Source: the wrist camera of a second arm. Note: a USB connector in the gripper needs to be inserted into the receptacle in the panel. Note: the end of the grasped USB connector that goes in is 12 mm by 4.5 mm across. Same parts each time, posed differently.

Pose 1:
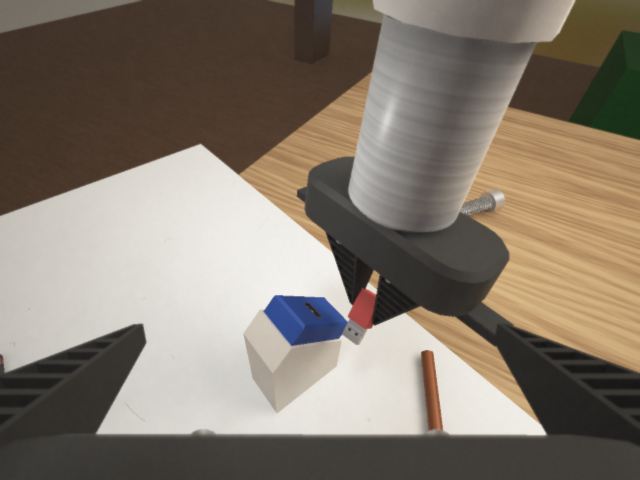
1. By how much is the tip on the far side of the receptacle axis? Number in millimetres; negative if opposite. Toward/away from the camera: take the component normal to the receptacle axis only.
-2.8

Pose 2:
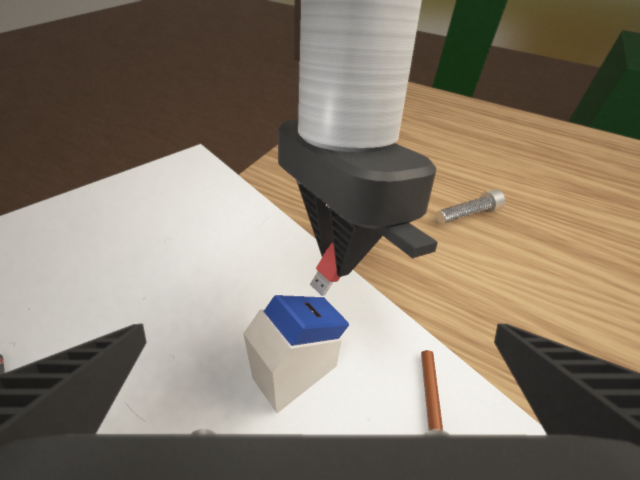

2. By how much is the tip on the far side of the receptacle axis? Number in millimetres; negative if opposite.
3.7

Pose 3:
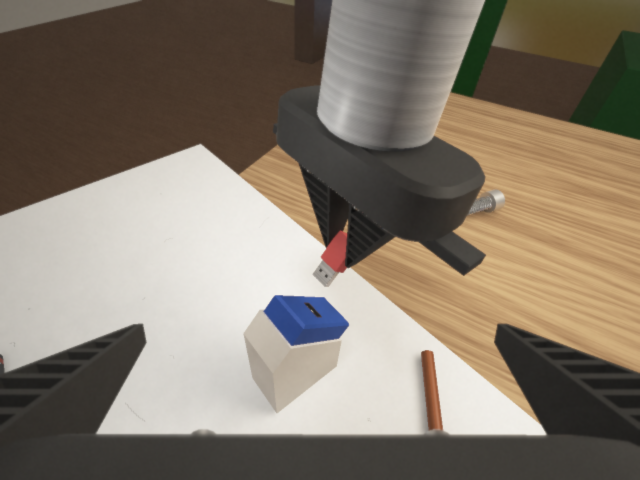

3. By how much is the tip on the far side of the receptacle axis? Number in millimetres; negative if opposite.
-11.2

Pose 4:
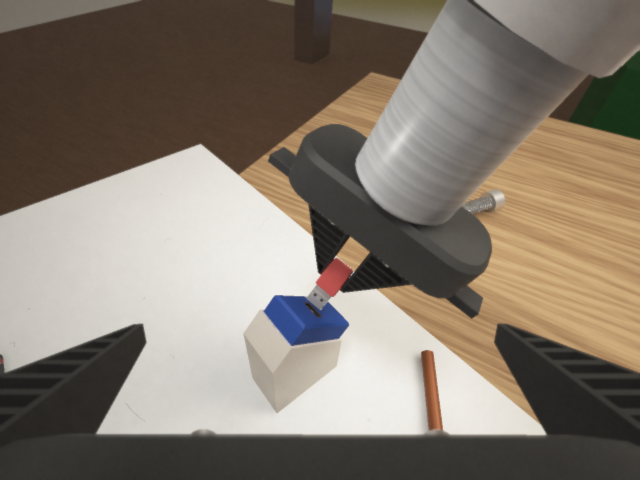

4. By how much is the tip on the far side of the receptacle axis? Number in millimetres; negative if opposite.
-1.9

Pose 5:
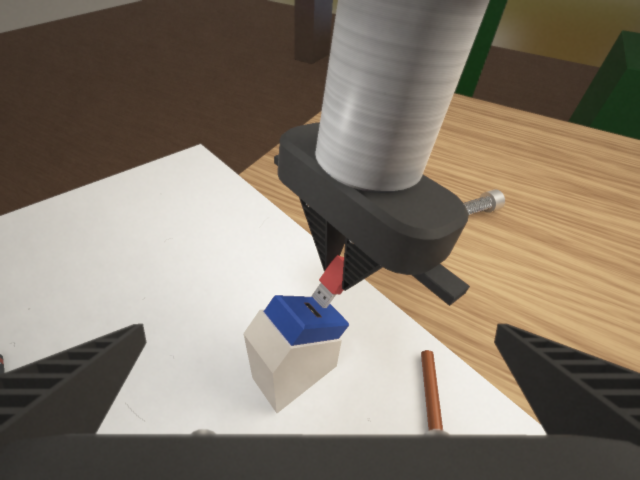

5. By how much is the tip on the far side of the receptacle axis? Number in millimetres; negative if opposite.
0.0

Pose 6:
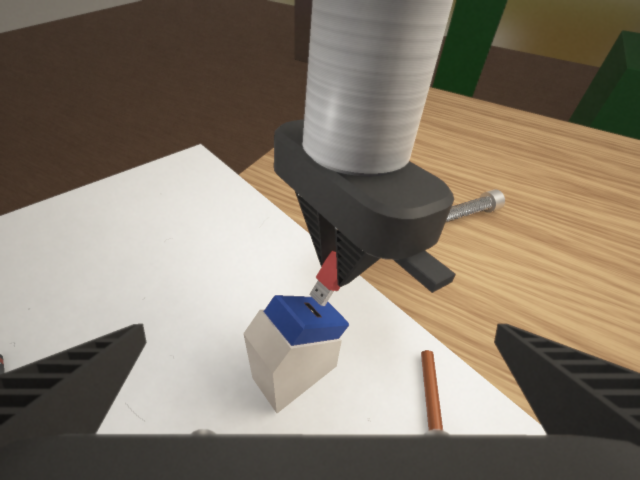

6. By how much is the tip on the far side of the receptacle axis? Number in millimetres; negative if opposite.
-3.3

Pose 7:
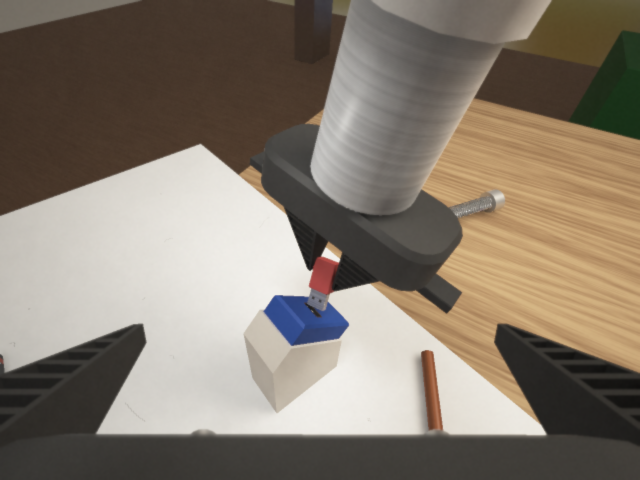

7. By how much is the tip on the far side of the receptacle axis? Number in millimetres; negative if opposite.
1.3
